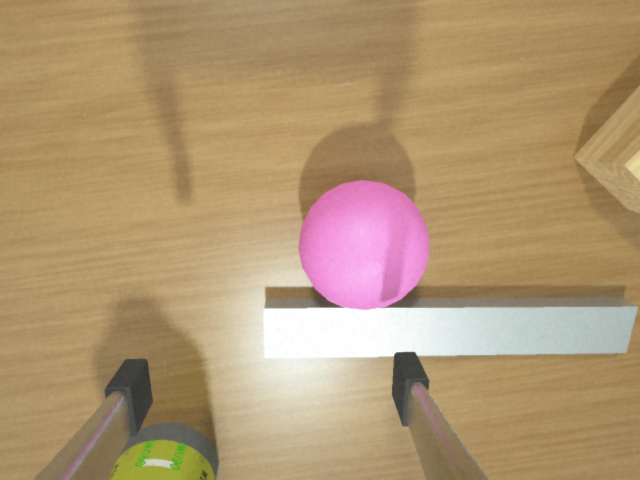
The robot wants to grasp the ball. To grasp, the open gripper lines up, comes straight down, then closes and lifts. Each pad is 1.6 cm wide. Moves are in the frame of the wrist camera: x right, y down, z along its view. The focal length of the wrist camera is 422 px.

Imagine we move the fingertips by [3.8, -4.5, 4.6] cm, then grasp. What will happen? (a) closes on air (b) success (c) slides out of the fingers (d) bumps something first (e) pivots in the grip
b

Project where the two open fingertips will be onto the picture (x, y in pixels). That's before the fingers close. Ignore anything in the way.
[269, 255] and [455, 252]
